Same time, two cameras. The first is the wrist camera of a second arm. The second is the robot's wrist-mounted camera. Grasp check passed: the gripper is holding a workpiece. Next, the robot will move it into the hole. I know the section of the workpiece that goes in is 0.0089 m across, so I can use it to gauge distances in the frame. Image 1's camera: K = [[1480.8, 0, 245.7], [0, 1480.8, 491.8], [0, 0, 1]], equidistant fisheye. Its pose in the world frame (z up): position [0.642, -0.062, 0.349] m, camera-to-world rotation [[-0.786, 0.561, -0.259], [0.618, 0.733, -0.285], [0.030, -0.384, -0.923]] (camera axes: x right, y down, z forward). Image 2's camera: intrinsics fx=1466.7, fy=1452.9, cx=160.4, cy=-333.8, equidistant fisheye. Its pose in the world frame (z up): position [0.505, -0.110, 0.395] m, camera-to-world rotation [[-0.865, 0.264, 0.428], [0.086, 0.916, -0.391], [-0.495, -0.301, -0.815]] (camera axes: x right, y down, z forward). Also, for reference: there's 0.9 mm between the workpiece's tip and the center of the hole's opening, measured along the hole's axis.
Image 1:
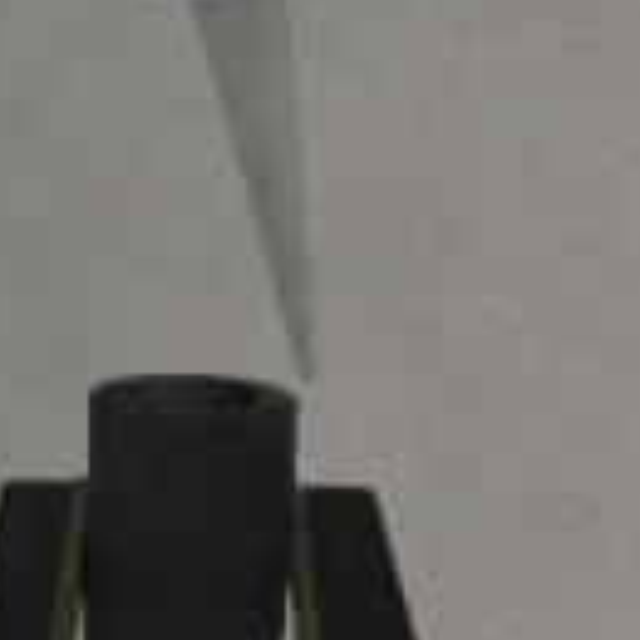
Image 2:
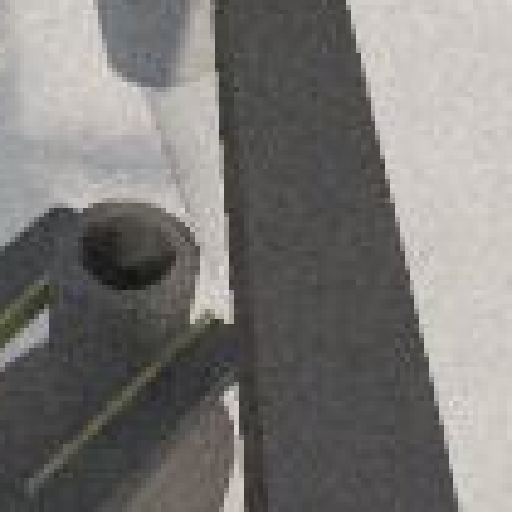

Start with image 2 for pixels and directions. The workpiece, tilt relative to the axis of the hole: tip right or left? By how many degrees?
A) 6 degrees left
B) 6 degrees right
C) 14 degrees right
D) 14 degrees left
C
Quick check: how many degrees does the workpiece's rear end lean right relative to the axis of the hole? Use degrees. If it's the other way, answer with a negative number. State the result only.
-14
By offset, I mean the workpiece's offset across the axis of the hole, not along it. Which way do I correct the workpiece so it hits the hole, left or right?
left
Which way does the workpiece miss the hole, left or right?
right
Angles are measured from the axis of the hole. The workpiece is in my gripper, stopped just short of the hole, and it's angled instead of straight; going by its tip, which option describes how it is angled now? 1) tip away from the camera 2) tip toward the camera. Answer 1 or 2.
2
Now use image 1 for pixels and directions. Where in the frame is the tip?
(310,378)
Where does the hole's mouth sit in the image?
(194,393)
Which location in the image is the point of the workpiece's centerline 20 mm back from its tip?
(271,173)
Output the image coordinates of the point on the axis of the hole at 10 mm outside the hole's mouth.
(200,284)
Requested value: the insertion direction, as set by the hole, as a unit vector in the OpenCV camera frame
[-0.05, 0.96, 0.27]
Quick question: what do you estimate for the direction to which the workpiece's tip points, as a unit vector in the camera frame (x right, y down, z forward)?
[0.19, 0.92, 0.35]
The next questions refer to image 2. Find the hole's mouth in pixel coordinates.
(127,252)
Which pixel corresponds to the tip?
(216,275)
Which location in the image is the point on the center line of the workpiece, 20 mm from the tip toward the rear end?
(194,167)
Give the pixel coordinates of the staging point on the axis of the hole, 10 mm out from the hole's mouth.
(132,205)
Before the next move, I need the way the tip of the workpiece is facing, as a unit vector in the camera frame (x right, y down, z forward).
[0.15, 0.90, 0.40]
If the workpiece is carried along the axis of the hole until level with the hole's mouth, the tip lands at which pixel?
(215,278)
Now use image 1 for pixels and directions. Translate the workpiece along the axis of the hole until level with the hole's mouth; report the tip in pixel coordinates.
(309,387)
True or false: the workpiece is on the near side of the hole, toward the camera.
False
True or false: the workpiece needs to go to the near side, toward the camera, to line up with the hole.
True
